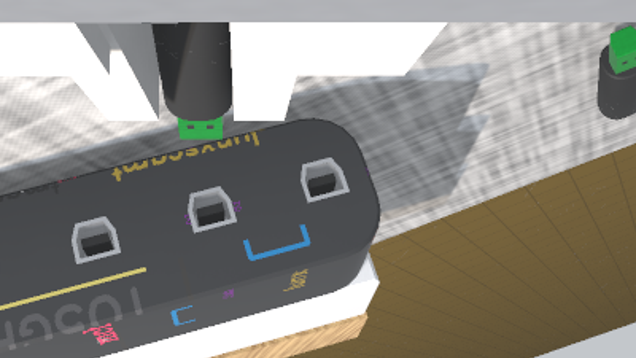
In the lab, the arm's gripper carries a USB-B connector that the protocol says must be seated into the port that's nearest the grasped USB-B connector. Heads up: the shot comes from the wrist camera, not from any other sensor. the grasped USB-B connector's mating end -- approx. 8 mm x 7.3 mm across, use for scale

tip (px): (201, 122)
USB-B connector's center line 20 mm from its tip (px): (197, 71)
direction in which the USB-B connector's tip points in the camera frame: [-0.01, 0.40, 0.92]
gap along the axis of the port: 46 mm
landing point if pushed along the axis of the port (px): (209, 206)
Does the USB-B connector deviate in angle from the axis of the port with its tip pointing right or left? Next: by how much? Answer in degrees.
0°
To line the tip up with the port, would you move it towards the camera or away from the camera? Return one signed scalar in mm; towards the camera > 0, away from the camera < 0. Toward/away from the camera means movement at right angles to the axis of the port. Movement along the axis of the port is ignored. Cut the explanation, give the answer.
+1
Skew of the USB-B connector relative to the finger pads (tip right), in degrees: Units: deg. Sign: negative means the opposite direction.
0
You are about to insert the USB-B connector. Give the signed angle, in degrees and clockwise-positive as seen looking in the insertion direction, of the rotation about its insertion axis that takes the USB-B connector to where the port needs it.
-16°
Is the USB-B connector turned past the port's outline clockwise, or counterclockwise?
clockwise
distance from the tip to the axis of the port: 1 mm
